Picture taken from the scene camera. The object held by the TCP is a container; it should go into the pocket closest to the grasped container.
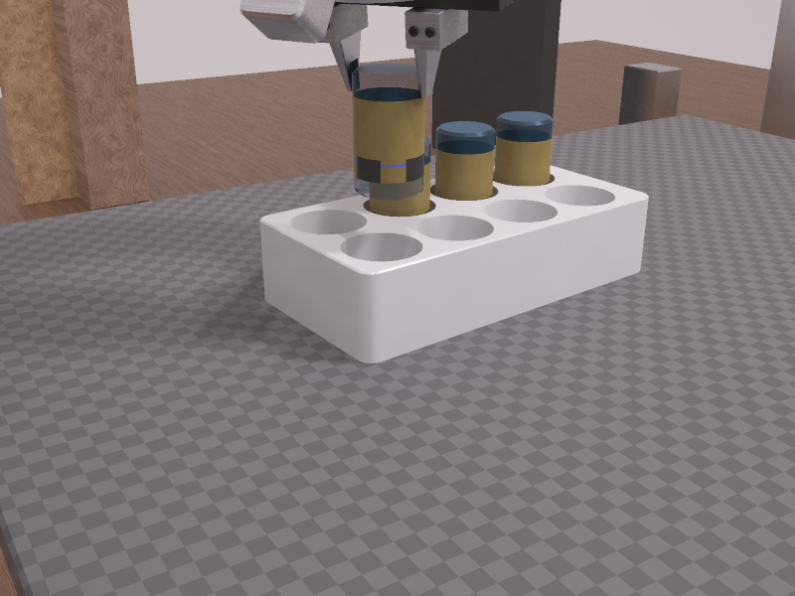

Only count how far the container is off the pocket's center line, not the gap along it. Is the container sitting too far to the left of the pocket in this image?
No
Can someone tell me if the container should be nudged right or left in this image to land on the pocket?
It should be nudged left.
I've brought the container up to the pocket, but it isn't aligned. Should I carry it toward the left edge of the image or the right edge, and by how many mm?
The left edge, 4.1 mm
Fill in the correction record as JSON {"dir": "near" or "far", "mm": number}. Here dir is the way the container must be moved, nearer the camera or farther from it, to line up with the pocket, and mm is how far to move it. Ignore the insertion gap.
{"dir": "near", "mm": 5.3}
